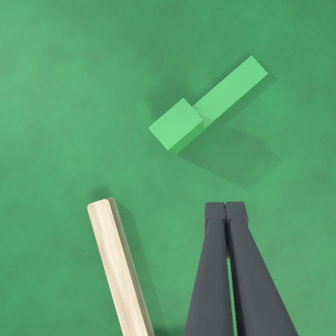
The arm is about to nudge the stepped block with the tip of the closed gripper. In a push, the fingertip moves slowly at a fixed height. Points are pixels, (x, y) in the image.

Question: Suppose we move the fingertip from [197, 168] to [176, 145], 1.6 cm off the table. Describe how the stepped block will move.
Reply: It slides, and turns clockwise by about 15° (seen from above).
